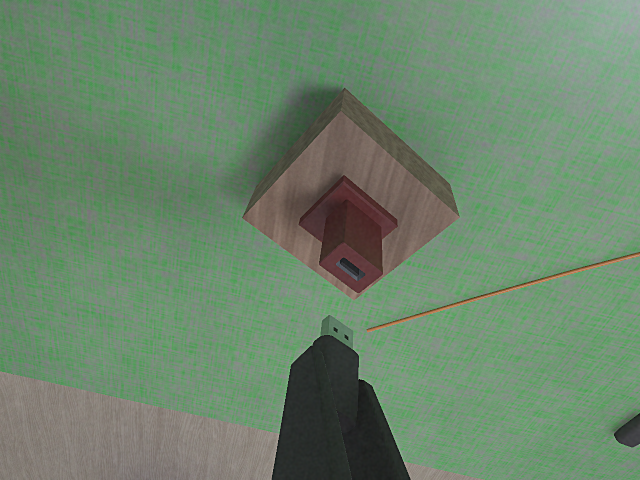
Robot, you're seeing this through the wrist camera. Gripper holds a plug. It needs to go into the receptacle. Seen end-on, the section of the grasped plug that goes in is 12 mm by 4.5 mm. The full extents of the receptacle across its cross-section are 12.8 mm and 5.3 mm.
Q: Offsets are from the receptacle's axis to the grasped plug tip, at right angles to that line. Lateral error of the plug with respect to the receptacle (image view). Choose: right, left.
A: Left

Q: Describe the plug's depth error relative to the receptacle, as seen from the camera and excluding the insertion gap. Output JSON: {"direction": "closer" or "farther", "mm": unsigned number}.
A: {"direction": "farther", "mm": 4.8}

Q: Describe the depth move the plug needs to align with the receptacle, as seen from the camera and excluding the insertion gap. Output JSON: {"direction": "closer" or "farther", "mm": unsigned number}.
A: {"direction": "closer", "mm": 4.8}
